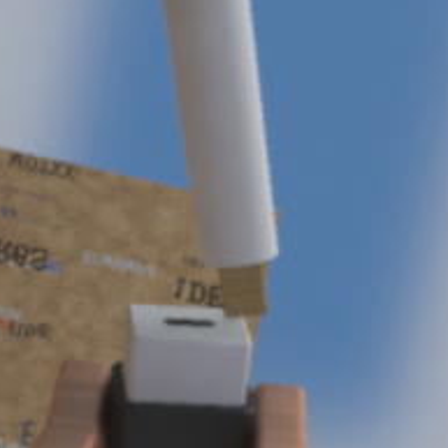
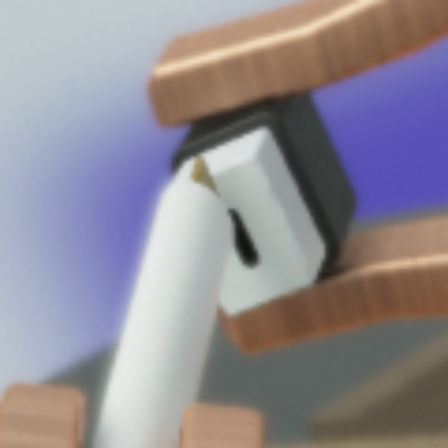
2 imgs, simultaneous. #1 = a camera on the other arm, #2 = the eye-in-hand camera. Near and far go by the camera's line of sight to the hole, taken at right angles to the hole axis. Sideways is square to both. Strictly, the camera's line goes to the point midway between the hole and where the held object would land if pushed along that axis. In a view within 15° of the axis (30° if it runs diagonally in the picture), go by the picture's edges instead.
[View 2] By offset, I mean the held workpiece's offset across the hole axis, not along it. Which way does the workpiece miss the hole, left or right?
left
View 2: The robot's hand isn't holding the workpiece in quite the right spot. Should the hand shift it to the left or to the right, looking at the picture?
It should shift it to the right.
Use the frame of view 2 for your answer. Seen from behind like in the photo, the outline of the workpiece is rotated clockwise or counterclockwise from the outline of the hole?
clockwise
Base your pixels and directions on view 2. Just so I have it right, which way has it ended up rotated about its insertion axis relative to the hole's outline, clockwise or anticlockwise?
Clockwise
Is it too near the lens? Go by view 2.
Yes
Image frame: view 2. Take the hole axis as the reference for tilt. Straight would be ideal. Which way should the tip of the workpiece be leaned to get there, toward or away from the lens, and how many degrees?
Away from the lens, 11.3°
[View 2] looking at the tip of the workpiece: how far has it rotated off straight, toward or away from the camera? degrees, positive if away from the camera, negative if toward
-11.3°
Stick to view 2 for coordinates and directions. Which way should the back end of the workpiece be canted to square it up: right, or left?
It should be canted left.
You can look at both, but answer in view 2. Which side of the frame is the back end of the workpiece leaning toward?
Right
